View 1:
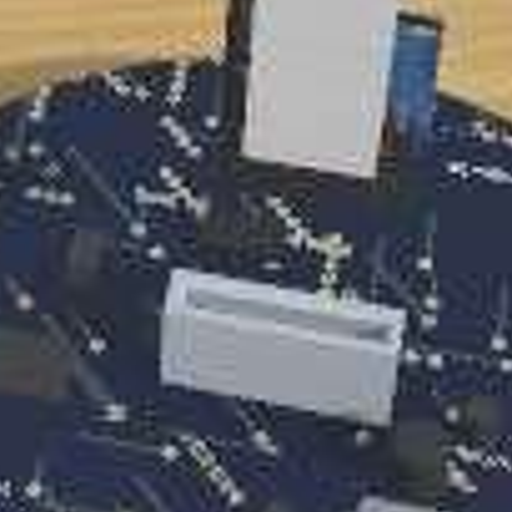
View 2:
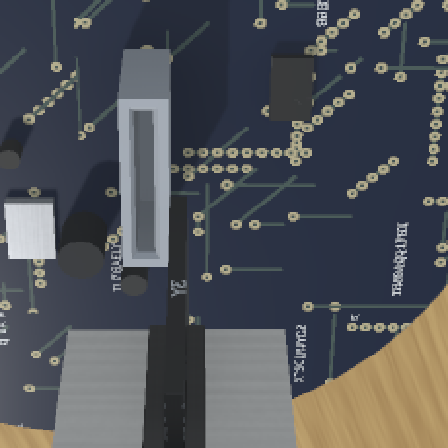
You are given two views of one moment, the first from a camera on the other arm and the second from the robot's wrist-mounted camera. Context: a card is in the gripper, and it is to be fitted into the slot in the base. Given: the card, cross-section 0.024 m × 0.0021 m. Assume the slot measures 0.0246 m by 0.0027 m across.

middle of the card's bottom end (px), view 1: (315, 198)
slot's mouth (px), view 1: (284, 311)
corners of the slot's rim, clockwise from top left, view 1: (187, 284), (386, 321), (383, 339), (183, 301)
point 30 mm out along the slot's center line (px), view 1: (301, 145)
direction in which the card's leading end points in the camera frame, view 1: [0.00, 0.75, 0.66]
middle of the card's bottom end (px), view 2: (180, 270)
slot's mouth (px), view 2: (144, 186)
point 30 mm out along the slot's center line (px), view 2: (133, 343)
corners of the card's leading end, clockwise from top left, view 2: (170, 195), (187, 194), (189, 341), (173, 342)
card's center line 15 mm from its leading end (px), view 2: (178, 357)
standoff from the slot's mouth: 15.4 mm
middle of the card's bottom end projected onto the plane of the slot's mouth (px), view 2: (181, 197)
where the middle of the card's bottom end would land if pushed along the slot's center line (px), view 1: (306, 280)
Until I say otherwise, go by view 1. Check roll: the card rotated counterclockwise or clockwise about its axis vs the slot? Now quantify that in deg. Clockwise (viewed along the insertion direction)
1° counterclockwise
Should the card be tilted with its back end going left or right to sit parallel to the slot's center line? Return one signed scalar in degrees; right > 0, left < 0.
0
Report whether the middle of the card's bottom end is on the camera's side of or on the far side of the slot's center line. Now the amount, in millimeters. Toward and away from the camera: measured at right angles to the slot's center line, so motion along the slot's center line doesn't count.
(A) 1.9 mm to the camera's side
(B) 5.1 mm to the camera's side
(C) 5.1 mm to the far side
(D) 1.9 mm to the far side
C
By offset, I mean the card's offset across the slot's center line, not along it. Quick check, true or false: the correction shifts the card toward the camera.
True
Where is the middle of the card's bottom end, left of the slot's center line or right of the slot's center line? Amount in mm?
2.2 mm right
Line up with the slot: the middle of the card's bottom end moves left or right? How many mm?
2.2 mm left
